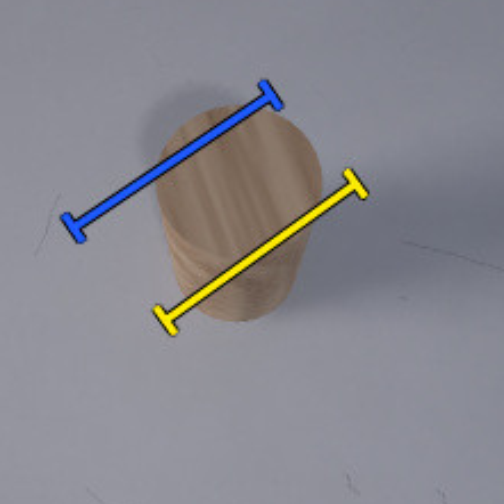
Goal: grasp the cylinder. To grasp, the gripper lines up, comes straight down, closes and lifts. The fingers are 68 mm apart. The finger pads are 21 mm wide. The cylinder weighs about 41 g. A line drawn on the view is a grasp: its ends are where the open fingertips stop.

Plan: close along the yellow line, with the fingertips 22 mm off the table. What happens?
It's held firmly, and lifts cleanly.
